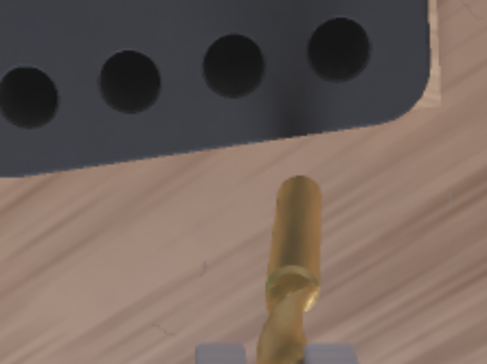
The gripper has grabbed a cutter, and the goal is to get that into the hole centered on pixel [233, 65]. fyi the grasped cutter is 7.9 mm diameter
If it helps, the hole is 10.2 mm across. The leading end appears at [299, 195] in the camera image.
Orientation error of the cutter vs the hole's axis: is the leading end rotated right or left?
right

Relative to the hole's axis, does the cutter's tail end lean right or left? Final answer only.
left

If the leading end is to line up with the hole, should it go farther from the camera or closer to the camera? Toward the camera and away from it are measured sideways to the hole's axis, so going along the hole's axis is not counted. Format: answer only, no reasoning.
closer

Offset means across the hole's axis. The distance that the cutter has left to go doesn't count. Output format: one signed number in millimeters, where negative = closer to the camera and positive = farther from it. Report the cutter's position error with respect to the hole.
25.1
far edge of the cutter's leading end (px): [303, 211]
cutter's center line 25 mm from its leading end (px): [295, 251]
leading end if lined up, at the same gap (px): [233, 66]
